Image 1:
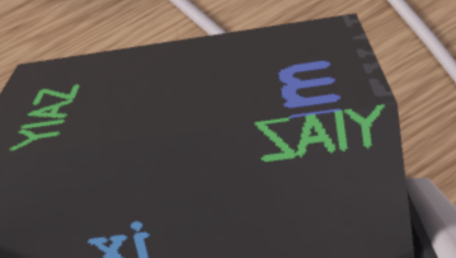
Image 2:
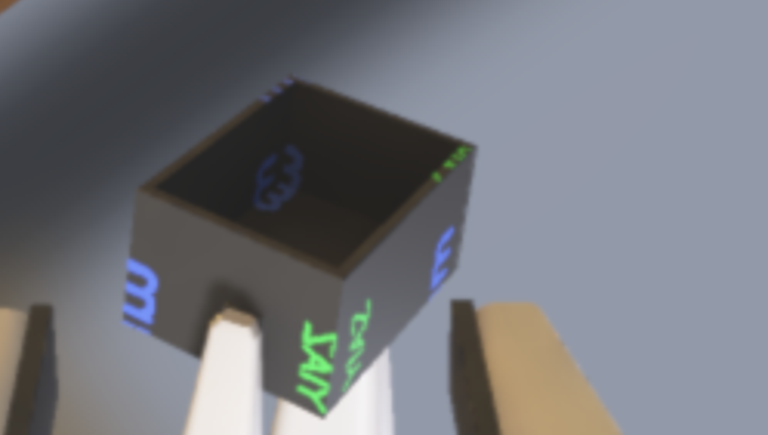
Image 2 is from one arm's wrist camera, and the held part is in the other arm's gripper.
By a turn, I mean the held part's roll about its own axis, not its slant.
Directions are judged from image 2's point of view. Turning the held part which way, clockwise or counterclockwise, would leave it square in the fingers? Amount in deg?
Counterclockwise, 9 deg
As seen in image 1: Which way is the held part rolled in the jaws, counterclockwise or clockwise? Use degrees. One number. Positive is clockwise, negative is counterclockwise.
-9
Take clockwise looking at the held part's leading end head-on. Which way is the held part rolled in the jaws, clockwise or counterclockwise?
Clockwise
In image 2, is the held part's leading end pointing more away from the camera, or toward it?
Toward
